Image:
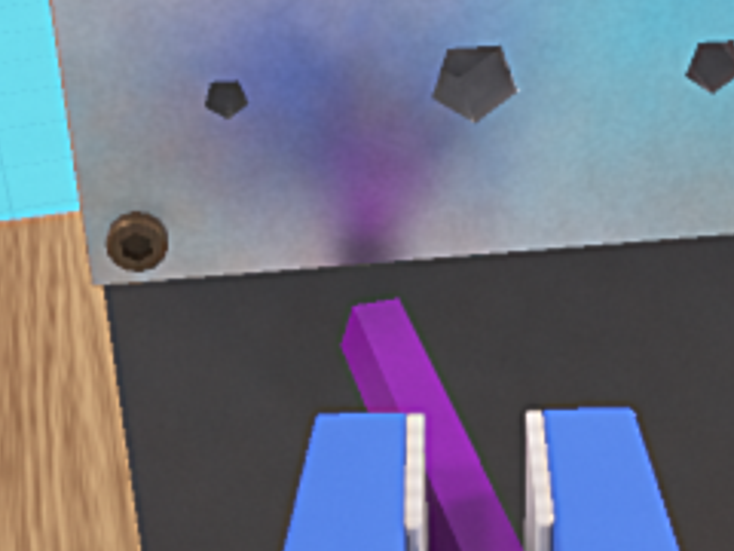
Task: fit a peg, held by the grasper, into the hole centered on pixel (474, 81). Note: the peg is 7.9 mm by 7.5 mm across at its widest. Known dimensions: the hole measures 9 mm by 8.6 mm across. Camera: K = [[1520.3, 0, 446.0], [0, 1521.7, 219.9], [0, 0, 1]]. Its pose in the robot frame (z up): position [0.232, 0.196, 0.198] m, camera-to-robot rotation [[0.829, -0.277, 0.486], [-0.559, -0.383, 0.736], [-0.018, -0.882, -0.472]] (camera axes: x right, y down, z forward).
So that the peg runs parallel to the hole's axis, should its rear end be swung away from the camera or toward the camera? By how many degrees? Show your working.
If it were straight, the peg would be seen about 32° from end-on
It's seen about 35° from end-on
Its rear end leans 35 - 32 = 3° away from the camera, so its leading end points toward the camera
=> toward, 3°
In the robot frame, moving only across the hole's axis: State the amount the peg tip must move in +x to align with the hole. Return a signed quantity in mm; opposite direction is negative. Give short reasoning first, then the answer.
Move right ≈ 16.3 mm, along [0.88, -0.44, 0.20]
Move away from the camera ≈ -21.4 mm, along [0.18, -0.09, -0.98]
x: 16.3 × 0.88 + -21.4 × 0.18 = 10.5 mm
=> 10.5
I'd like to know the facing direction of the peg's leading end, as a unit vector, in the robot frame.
[0.31, 0.95, 0.01]
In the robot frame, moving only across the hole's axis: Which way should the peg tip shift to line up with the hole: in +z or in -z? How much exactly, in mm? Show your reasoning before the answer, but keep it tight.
Move right ≈ 16.3 mm, along [0.88, -0.44, 0.20]
Move away from the camera ≈ -21.4 mm, along [0.18, -0.09, -0.98]
z: 16.3 × 0.2 + -21.4 × -0.98 = 24.2 mm
=> +z, 24.2 mm
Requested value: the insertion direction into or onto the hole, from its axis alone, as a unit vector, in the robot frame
[0.45, 0.90, 0.00]
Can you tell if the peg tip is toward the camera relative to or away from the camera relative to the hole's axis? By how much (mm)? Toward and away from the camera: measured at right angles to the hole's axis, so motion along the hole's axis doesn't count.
away, 21.4 mm
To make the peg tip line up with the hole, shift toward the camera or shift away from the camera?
toward
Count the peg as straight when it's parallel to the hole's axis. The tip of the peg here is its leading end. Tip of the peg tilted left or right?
Left
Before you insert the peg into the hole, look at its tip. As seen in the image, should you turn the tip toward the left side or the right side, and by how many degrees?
The right side, 8 degrees
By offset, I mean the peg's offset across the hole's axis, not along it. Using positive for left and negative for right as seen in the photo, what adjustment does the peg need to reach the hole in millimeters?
-16.3 mm
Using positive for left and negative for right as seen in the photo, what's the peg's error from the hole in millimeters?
+16.3 mm
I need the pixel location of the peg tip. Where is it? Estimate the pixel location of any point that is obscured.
[377, 329]
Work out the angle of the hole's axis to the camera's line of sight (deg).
24°
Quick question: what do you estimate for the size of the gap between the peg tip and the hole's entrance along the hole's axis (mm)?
7.3 mm
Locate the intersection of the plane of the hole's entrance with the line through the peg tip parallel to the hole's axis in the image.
[370, 294]
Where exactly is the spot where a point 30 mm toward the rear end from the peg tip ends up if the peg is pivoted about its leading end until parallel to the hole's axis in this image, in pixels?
[408, 510]
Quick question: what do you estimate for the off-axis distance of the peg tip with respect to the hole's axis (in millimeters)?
26.9 mm
